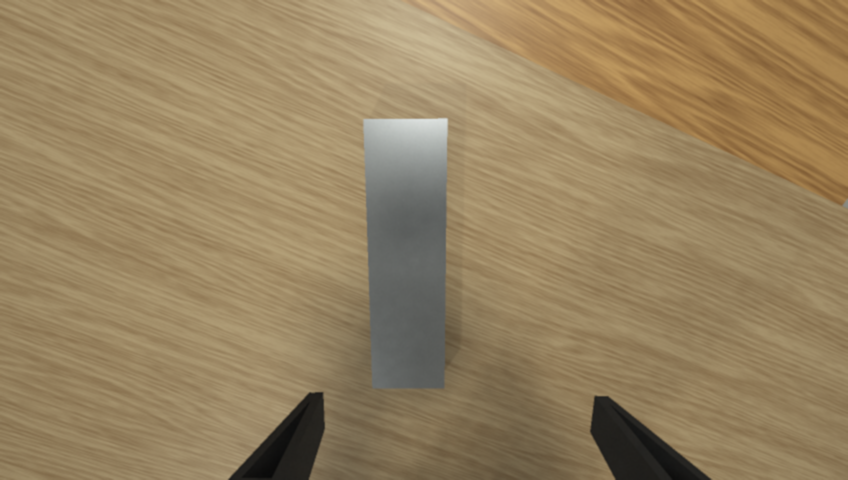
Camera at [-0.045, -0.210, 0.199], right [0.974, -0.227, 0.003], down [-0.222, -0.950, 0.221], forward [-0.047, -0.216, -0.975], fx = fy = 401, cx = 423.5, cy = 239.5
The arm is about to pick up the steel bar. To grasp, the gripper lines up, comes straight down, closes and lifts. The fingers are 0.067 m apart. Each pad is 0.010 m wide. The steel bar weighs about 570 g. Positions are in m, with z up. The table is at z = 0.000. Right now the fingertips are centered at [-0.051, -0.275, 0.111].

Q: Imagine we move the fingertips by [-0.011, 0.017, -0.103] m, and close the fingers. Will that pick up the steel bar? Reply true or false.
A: true

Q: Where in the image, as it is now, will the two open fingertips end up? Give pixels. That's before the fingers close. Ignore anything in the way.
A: [343, 252] and [479, 254]

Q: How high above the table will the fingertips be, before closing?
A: 0.008 m
